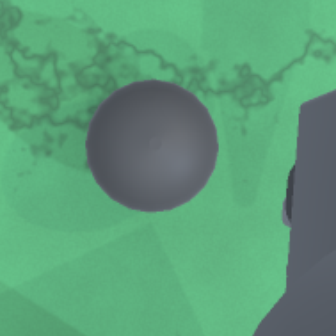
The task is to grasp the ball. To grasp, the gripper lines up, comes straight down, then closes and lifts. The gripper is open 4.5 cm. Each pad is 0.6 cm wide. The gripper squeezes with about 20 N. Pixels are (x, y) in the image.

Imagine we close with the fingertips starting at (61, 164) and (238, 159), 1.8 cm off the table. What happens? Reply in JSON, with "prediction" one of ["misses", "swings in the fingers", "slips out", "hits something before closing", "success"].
{"prediction": "success"}
